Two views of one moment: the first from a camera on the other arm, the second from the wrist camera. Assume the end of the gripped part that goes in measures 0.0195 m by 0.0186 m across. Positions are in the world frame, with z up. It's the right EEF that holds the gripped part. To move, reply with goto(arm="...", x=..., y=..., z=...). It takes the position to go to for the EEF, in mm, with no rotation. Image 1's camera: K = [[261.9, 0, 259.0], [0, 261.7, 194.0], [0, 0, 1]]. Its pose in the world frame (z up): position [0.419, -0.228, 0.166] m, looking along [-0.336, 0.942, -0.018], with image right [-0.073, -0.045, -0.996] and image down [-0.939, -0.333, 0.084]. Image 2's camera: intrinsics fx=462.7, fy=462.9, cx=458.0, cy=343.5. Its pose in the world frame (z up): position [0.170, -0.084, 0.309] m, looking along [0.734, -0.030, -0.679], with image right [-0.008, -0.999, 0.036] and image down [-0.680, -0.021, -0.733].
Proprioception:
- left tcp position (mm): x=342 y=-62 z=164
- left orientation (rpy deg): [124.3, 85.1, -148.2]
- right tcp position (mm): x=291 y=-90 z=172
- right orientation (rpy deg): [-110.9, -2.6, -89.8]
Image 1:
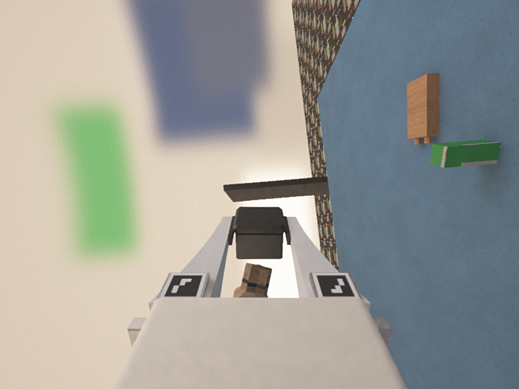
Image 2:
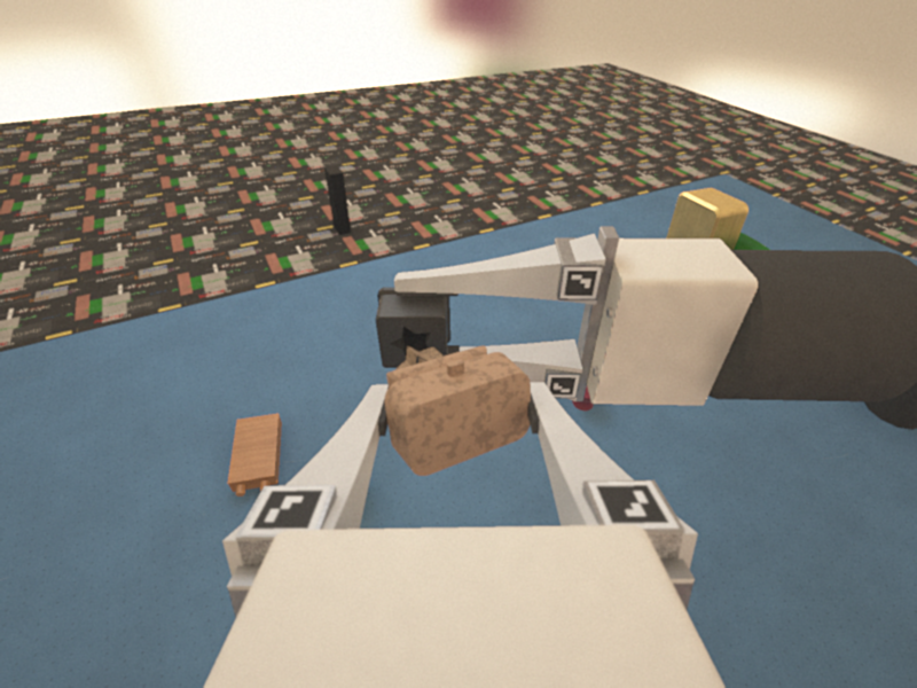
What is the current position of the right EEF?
x=291 y=-90 z=172
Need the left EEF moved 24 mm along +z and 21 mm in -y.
goto(arm="left", x=342, y=-83, z=188)
